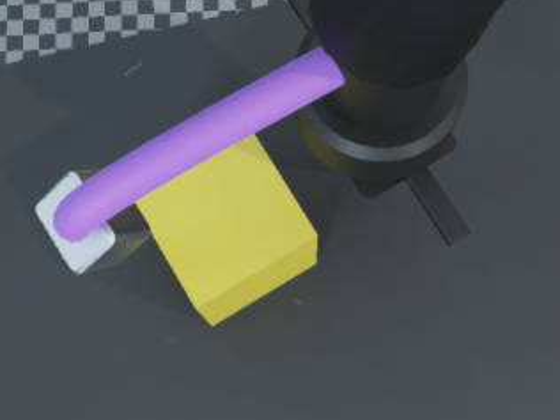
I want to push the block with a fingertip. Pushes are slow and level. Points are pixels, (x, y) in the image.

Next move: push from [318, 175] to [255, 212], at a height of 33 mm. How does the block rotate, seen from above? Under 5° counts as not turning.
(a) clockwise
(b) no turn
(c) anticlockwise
b
